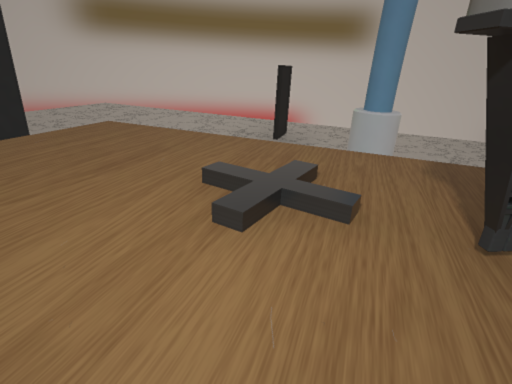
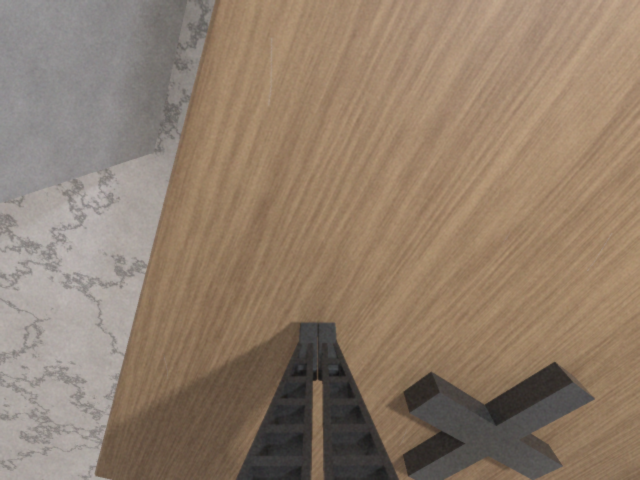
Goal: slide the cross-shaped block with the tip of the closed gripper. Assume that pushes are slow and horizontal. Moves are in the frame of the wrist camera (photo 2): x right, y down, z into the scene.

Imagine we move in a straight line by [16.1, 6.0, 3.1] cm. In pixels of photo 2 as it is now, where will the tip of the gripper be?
[589, 412]

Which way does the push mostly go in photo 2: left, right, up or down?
right

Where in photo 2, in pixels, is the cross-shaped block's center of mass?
[486, 430]

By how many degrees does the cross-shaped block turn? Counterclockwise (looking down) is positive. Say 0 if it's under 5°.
-39
